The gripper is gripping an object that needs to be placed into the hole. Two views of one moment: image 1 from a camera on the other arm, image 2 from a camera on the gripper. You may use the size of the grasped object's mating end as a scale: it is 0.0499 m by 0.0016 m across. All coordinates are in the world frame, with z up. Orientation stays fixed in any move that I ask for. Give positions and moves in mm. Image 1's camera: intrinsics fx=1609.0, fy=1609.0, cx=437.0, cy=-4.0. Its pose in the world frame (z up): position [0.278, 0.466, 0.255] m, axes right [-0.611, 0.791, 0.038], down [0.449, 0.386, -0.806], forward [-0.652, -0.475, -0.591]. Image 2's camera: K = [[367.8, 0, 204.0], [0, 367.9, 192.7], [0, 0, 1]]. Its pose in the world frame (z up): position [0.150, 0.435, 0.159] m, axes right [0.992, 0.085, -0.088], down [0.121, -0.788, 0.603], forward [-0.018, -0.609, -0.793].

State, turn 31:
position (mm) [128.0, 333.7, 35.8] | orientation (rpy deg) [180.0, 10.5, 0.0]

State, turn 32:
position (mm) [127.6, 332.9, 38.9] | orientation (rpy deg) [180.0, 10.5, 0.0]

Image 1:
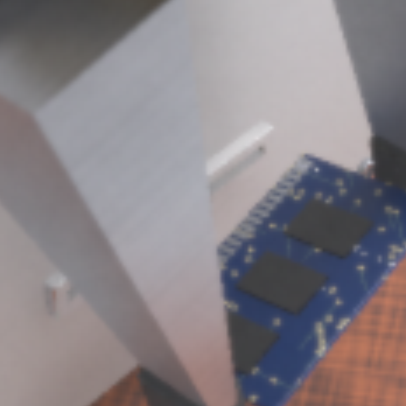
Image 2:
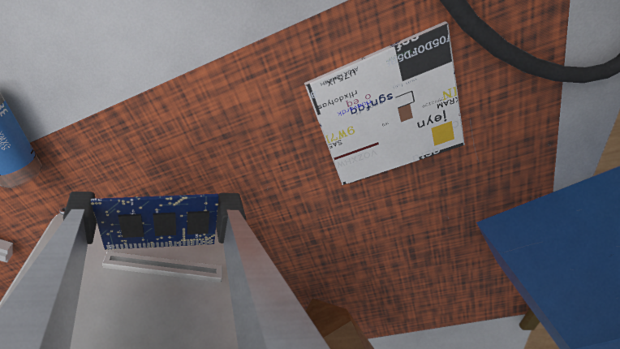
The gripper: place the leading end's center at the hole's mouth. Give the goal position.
[129.3, 321.5, 39.7]

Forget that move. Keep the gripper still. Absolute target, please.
[127.6, 332.9, 38.9]
